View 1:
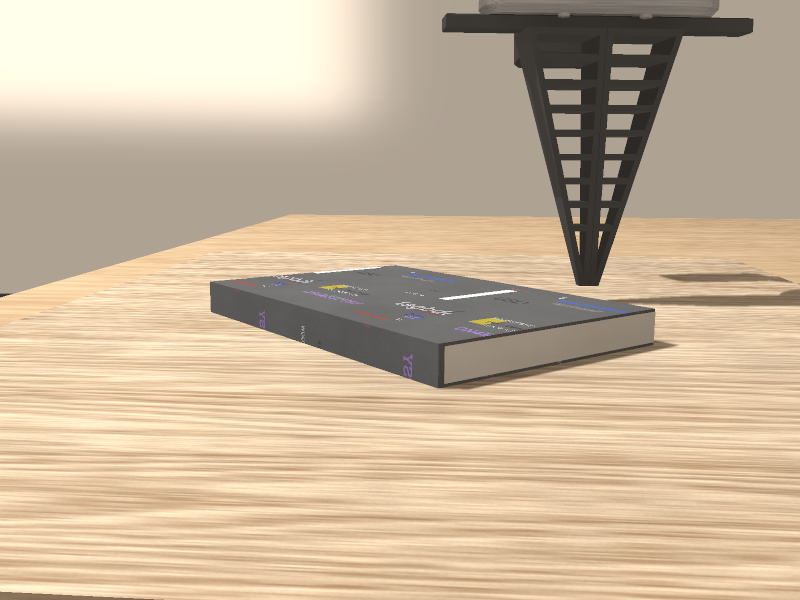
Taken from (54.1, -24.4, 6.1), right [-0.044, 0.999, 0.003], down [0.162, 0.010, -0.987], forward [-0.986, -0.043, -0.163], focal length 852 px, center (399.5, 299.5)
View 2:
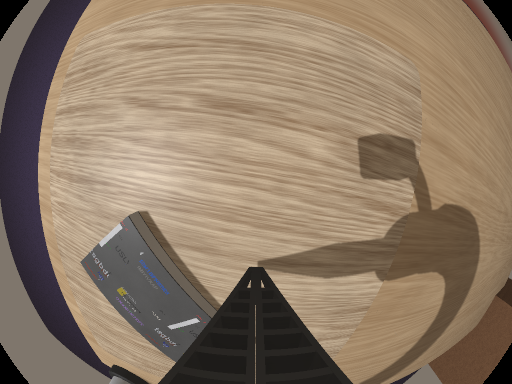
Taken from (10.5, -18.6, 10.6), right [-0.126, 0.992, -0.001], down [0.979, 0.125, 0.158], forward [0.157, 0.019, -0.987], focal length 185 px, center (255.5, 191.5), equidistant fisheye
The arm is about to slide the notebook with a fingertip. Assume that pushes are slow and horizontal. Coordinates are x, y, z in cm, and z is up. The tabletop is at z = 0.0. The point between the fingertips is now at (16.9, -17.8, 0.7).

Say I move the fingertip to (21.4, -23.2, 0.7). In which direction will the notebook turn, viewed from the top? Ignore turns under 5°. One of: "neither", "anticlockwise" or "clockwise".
neither
